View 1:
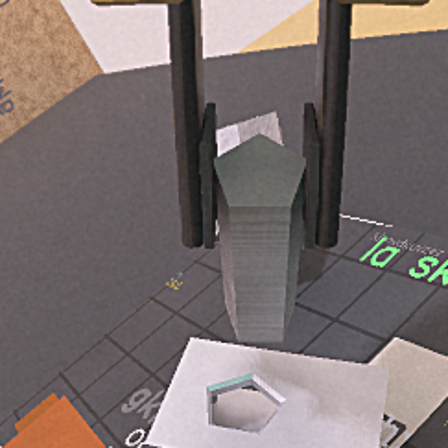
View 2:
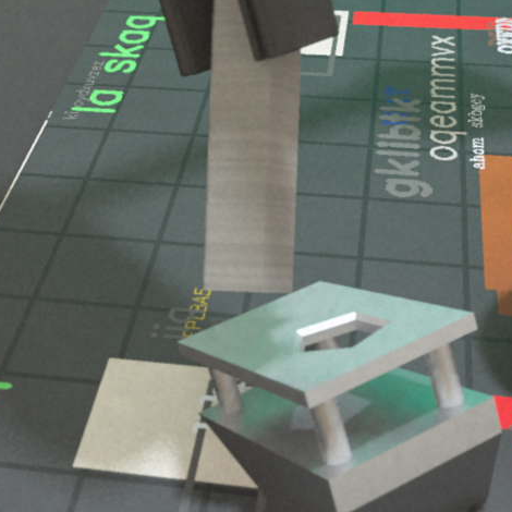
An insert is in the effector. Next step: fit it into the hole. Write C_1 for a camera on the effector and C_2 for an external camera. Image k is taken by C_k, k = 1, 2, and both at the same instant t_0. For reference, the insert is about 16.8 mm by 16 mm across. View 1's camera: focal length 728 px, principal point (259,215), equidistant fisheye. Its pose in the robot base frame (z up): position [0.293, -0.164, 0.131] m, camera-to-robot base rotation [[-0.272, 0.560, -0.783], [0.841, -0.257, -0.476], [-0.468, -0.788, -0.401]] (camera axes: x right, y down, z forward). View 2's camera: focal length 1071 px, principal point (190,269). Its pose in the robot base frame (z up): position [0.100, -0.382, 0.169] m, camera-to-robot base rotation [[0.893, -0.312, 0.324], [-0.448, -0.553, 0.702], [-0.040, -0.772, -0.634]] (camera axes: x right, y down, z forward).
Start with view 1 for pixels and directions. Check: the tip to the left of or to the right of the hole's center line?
right
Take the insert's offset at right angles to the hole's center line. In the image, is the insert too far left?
No
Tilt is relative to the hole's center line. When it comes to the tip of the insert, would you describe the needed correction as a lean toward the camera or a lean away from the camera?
Toward
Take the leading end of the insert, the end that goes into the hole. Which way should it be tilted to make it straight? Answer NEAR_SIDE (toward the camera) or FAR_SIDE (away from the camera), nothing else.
NEAR_SIDE
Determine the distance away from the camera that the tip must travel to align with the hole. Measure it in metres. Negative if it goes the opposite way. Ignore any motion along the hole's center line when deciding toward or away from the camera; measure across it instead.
-0.015
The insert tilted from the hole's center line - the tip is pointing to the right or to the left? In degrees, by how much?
0 degrees
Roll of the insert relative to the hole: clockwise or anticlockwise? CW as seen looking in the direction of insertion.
anticlockwise
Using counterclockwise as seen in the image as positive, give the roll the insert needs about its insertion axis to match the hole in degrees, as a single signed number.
-13
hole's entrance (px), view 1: (242,403)
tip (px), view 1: (260,314)
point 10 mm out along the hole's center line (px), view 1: (242,374)
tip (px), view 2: (243,290)
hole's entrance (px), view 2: (337,332)
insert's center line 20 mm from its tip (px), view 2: (247,180)
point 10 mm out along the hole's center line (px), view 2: (324,283)
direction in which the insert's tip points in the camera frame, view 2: [-0.04, 1.00, 0.00]
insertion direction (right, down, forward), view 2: [0.27, 0.93, 0.23]
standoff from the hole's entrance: 0.014 m
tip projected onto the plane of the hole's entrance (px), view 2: (264,364)
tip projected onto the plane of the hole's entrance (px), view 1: (260,357)
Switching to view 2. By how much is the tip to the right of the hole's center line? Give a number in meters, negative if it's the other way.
-0.015
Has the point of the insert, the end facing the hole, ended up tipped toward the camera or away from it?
Toward the camera
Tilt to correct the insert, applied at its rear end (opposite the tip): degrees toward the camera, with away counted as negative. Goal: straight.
15°
